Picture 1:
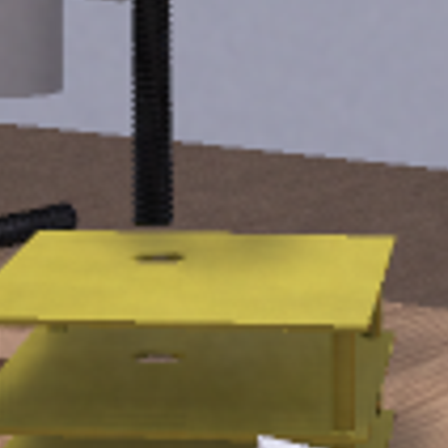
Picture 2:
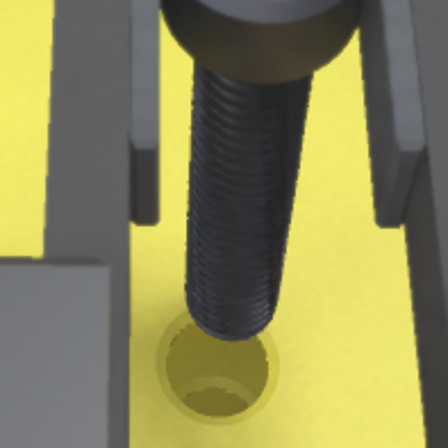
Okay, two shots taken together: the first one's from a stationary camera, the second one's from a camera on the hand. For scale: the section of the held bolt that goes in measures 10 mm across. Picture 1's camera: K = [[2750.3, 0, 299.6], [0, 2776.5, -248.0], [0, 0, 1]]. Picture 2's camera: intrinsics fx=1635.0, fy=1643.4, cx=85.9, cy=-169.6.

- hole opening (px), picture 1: (157, 257)
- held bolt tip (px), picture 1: (153, 223)
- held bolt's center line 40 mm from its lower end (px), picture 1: (151, 49)
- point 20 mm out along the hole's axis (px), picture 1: (157, 171)
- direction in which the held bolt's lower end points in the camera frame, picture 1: [0.01, 1.00, 0.02]
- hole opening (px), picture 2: (217, 362)
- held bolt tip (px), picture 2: (231, 297)
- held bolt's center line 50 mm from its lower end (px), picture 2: (254, 56)
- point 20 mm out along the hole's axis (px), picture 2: (221, 289)
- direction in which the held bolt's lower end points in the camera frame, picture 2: [0.03, 0.61, 0.79]
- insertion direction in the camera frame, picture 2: [0.04, 0.61, 0.79]
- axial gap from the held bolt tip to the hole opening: 8.7 mm
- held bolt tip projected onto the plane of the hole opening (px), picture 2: (228, 328)
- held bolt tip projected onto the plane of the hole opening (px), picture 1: (153, 260)

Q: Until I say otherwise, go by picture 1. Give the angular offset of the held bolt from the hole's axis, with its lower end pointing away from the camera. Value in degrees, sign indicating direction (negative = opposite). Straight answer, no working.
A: 0

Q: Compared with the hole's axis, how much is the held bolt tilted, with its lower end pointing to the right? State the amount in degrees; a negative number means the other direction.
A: +1

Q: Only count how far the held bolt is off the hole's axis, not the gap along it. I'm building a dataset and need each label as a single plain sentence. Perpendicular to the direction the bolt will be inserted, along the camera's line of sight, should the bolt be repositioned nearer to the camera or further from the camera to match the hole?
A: It should be repositioned further from the camera.

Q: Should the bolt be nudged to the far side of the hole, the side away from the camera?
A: Yes
